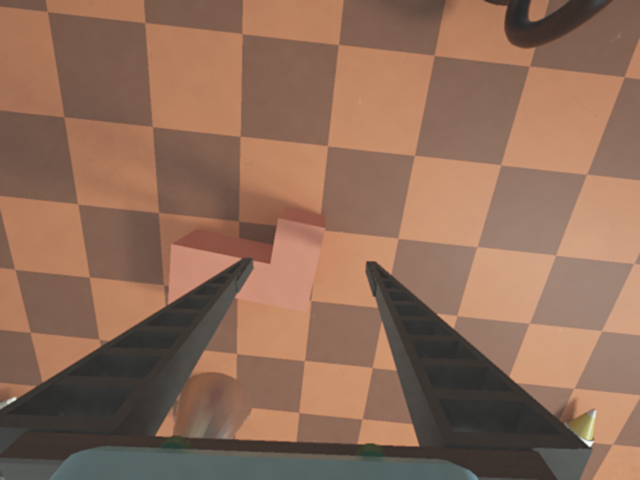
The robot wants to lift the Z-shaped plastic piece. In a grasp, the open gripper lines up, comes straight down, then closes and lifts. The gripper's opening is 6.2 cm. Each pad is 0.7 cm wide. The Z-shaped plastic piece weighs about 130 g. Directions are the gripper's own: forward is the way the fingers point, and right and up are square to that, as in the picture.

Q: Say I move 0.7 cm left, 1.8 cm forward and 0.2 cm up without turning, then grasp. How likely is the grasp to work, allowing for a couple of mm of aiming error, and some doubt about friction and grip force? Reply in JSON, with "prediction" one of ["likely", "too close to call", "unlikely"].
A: {"prediction": "likely"}

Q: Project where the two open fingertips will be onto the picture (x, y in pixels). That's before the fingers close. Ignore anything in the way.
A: (249, 248) and (350, 251)

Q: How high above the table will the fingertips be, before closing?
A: 3.1 cm
